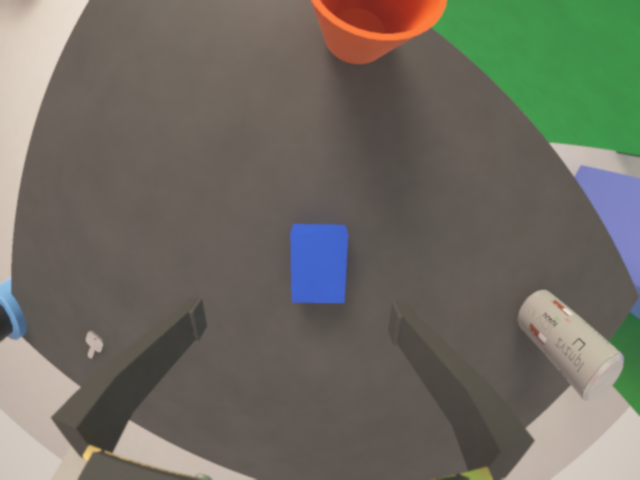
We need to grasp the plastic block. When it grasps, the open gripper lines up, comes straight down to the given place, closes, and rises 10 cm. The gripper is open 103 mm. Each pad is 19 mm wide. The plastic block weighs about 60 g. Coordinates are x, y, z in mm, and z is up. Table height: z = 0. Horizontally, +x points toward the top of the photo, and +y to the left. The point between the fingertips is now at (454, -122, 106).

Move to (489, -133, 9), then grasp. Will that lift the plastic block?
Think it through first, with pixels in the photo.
Open fingertips: (253, 210) and (380, 212)
Their height above the table: 9 mm
Way in: clear.
Between the pads: nothing. They close 4 mm to the side of it.
Answer: No
